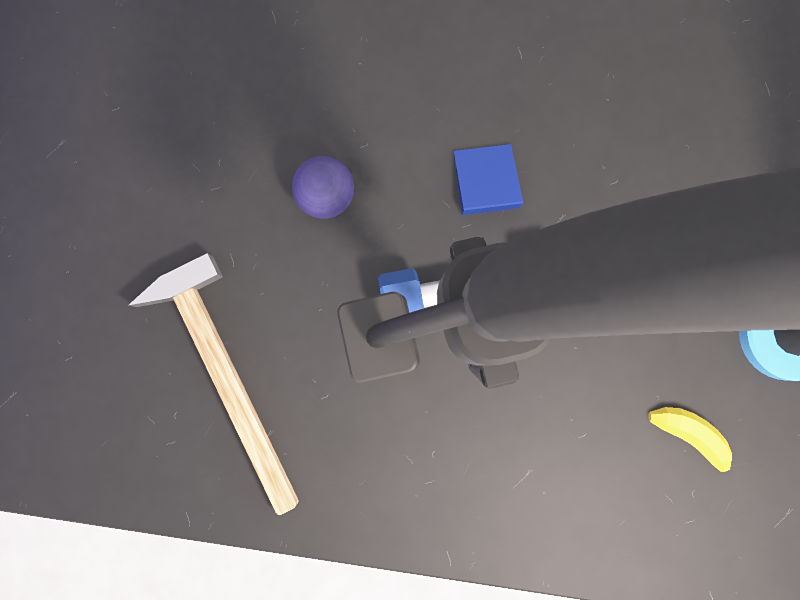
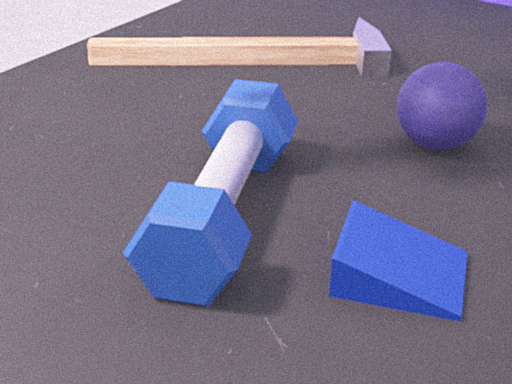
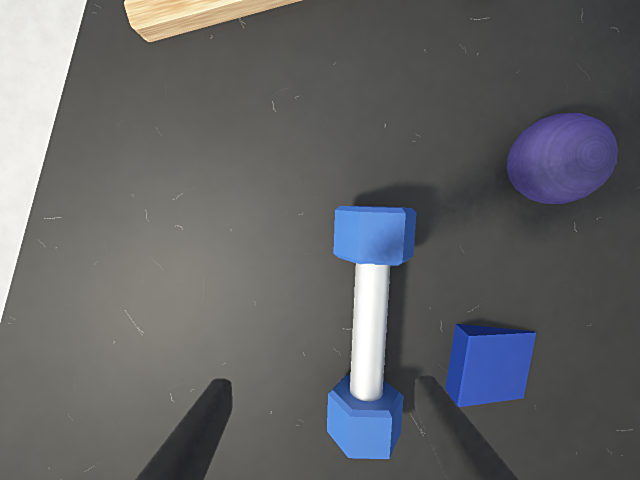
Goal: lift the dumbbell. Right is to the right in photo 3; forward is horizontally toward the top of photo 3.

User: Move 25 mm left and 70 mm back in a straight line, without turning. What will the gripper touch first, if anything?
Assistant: Nothing
